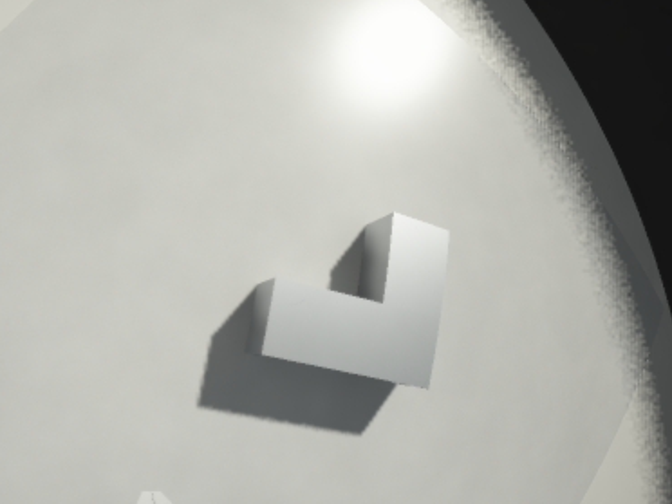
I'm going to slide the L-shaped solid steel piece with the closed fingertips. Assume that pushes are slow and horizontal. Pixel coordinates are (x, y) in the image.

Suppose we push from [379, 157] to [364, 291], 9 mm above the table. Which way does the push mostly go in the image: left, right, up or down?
down

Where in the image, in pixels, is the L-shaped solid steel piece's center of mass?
[365, 313]

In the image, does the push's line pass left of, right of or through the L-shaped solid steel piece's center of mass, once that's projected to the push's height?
Through it

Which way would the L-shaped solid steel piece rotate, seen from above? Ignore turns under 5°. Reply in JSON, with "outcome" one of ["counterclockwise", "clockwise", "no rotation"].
{"outcome": "no rotation"}
